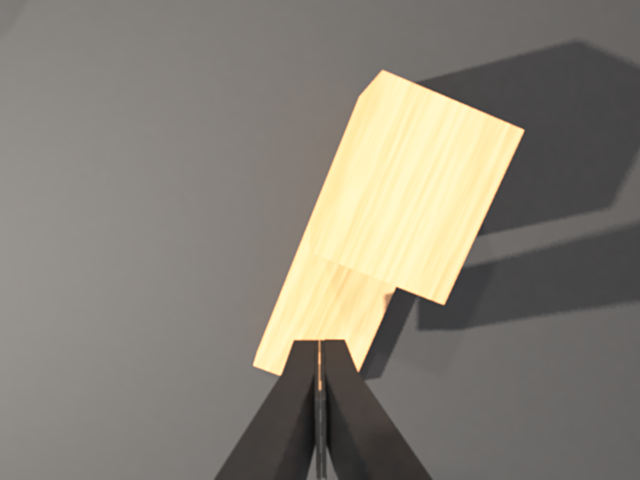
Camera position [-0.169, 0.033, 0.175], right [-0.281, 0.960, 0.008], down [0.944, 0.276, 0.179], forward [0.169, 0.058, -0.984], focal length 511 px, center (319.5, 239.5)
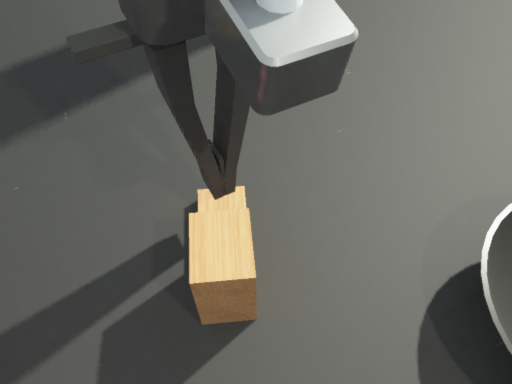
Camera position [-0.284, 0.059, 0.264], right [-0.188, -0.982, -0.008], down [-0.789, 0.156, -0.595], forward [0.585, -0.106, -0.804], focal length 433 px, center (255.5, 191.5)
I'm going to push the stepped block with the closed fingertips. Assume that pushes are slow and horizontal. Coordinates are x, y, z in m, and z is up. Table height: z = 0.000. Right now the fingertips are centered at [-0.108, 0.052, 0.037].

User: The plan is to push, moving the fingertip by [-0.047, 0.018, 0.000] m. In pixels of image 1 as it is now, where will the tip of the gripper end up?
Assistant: [432, 235]

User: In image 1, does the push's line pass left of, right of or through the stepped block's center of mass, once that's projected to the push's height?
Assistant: Right of it

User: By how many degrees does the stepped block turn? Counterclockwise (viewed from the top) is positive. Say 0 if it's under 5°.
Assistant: 23

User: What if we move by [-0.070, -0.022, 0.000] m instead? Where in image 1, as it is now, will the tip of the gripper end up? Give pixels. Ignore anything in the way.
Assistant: [315, 107]

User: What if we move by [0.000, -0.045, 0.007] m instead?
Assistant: [159, 339]

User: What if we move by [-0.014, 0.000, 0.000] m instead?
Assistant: [333, 325]

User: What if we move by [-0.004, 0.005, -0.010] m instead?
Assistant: [337, 349]

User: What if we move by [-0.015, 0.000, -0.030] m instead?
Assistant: [331, 292]
